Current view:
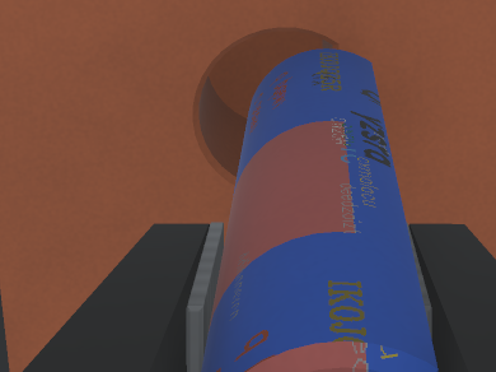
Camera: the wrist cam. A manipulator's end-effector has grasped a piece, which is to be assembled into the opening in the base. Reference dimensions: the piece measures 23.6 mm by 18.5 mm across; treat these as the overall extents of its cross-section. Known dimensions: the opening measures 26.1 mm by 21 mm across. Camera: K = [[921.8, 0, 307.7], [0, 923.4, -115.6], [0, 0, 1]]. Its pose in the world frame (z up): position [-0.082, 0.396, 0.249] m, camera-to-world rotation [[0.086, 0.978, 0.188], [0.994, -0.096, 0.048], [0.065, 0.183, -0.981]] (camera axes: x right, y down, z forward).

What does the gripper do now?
Tilt the piece's rear end 3.3° right and 4.4° away from the camera, pivoting on its tip. Roll it 2.5° counterclockwise, as seen from its rear end. Shift the piece 6.2 mm left and 1.1 mm toward the camera. Then slide it straight in.
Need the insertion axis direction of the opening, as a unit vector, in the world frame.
[0.00, 0.00, -1.00]
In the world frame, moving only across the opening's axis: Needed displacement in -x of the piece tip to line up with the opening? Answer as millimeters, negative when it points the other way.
0.9
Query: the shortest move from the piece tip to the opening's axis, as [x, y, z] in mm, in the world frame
[-0.9, -6.2, 0.0]
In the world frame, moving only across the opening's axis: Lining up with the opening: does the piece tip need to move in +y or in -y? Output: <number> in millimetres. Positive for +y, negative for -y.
-6.2
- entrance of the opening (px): (283, 114)
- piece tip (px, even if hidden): (326, 122)
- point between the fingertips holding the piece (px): (309, 250)
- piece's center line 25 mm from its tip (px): (329, 196)
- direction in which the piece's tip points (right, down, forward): [0.00, -0.12, 0.99]
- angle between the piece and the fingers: 5.9°
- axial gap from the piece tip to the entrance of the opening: 2.6 mm
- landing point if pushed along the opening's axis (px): (324, 114)
